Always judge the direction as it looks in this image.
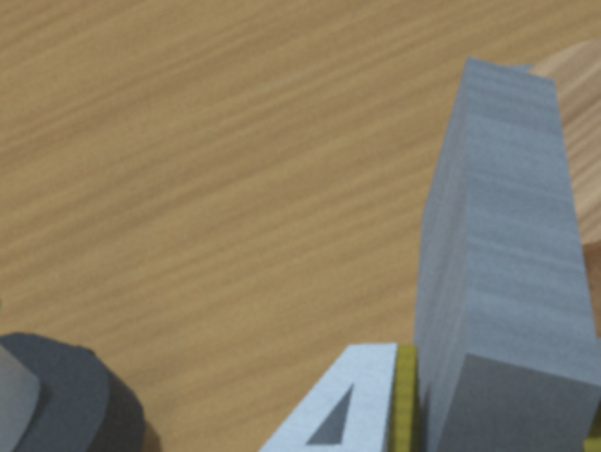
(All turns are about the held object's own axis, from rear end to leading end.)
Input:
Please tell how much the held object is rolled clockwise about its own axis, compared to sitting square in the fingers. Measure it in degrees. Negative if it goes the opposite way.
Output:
+17.2
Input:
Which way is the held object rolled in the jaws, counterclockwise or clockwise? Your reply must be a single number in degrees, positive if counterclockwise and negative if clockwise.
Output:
-17.2
